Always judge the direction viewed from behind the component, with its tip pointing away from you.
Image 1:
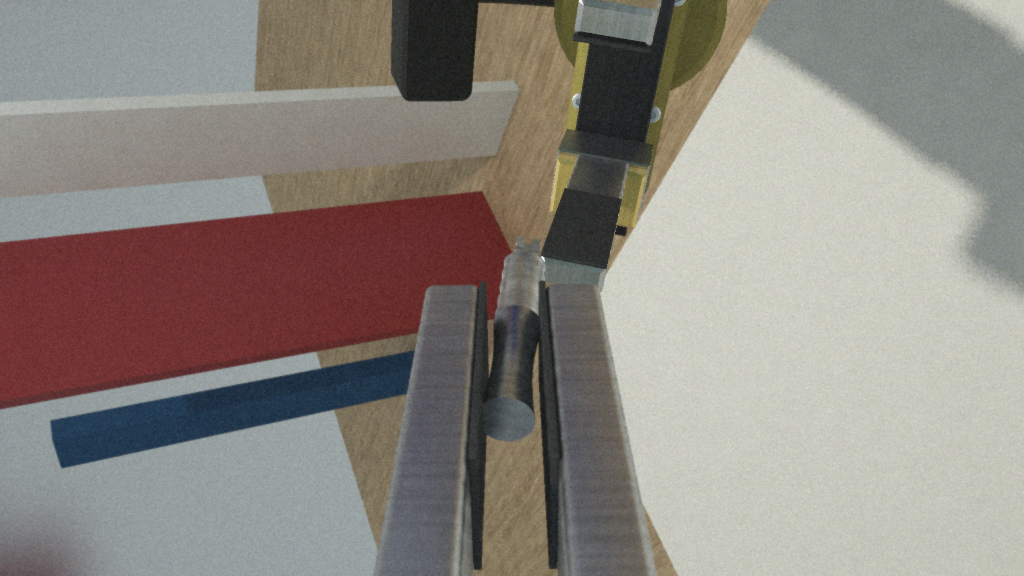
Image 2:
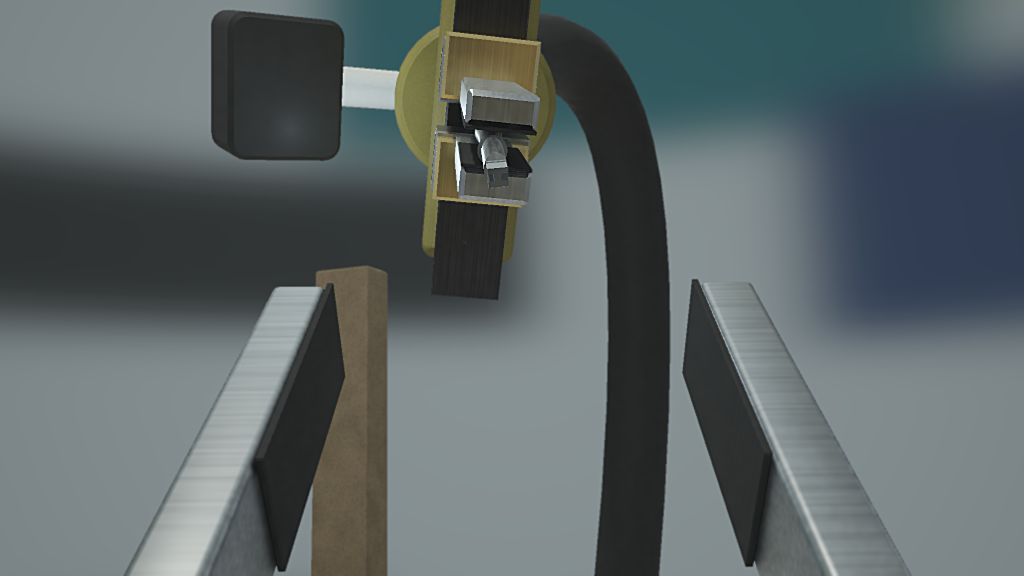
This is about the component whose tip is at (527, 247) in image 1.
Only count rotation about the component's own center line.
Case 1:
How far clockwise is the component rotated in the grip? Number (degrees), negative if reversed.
11
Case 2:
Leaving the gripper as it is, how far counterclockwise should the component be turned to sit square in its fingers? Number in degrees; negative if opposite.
11
